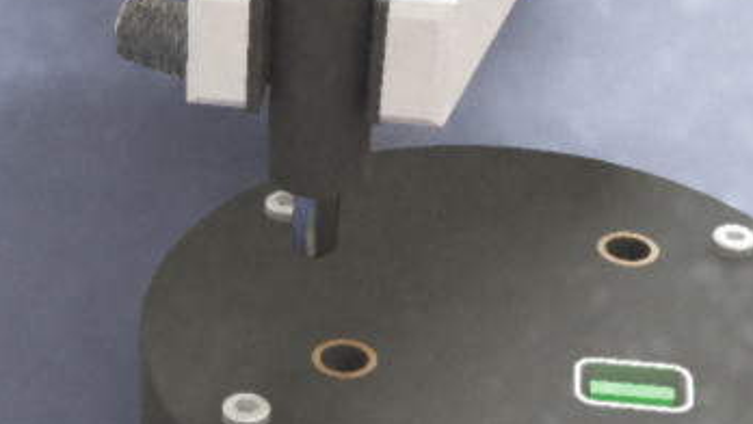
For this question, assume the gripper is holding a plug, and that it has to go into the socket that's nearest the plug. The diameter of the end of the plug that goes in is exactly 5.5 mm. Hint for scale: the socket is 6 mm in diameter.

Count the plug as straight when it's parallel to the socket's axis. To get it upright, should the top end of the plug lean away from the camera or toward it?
away
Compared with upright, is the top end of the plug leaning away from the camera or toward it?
toward
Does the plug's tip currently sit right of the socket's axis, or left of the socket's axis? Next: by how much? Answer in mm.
left, 4.6 mm
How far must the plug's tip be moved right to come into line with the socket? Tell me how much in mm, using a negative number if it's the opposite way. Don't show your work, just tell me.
+4.6
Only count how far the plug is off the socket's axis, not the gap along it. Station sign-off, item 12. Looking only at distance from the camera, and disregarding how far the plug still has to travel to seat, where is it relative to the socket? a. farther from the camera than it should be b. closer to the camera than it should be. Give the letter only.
a
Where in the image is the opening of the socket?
[344, 358]
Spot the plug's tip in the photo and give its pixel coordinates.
[314, 249]
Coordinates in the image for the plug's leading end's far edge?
[314, 240]
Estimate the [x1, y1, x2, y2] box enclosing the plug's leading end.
[298, 240, 330, 258]
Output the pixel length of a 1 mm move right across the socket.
8.4
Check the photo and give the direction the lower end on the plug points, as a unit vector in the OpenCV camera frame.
[0.04, 0.74, 0.67]
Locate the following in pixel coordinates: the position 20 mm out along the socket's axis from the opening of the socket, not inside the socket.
[355, 216]
